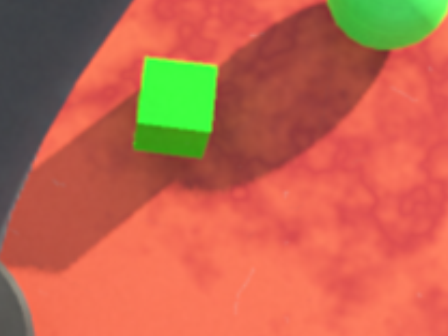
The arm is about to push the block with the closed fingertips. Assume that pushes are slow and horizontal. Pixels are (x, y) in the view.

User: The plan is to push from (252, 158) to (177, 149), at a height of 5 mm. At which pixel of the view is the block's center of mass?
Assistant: (174, 108)

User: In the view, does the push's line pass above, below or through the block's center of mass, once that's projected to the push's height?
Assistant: Below it

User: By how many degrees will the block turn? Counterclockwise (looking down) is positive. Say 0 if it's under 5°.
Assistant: -47
